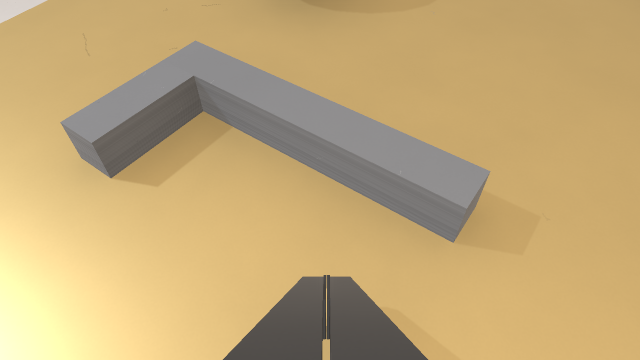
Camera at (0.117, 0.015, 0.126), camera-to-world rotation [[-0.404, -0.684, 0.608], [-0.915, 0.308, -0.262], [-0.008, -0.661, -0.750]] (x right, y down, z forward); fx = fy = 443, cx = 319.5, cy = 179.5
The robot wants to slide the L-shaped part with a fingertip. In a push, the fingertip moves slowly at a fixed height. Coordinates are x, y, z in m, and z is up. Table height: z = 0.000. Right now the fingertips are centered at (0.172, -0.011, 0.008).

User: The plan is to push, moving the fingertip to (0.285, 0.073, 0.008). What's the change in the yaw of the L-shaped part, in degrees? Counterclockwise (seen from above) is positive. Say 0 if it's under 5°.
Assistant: 0
